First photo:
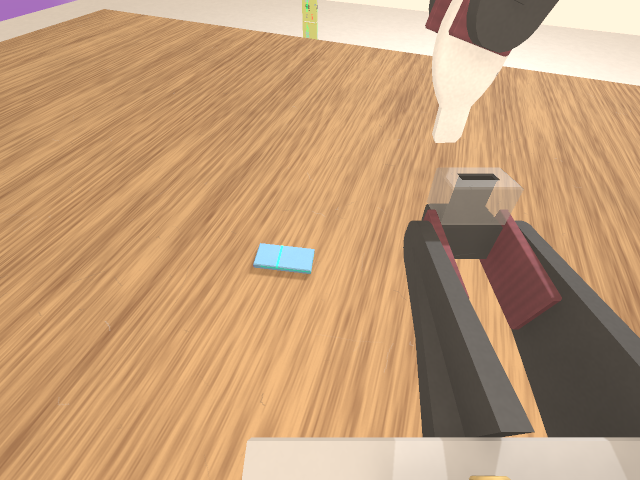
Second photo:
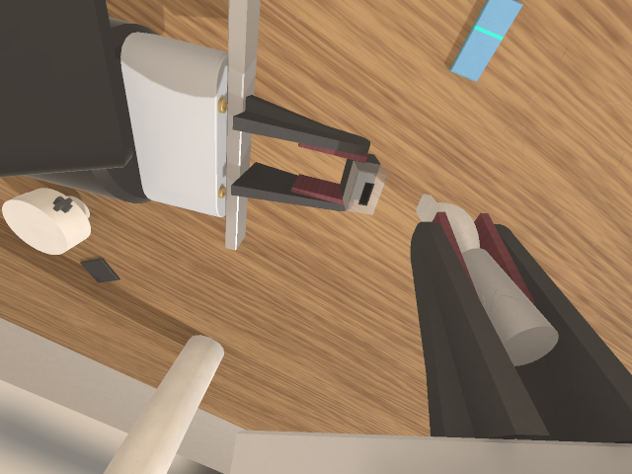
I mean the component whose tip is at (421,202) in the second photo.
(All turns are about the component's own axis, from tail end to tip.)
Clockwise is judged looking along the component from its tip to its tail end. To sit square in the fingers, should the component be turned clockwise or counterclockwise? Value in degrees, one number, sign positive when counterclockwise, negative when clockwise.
-10
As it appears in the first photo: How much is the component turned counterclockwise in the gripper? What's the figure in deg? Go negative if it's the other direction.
-10
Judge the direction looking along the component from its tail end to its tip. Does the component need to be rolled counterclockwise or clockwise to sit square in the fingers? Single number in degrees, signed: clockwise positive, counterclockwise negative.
-10
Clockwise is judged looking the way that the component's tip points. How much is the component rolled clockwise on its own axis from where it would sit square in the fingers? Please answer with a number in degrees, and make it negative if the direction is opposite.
+10
